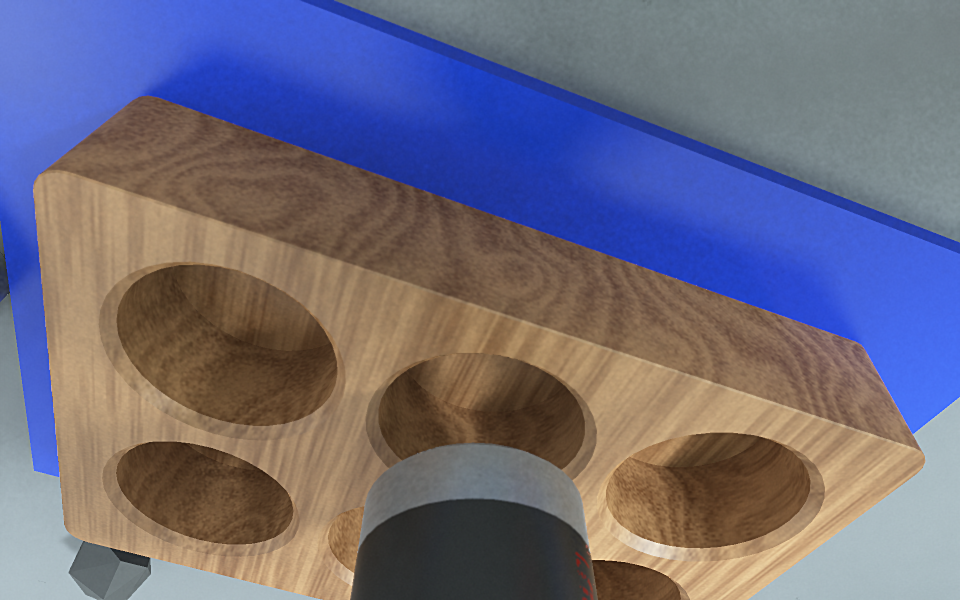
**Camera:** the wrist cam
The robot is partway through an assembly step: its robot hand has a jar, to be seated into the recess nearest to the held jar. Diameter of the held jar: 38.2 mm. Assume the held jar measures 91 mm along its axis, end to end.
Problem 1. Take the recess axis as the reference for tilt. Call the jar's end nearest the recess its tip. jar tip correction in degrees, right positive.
4.7
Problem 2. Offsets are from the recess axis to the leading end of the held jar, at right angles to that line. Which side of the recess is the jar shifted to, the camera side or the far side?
The far side, 4 mm.
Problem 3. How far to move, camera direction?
4 mm toward the camera.
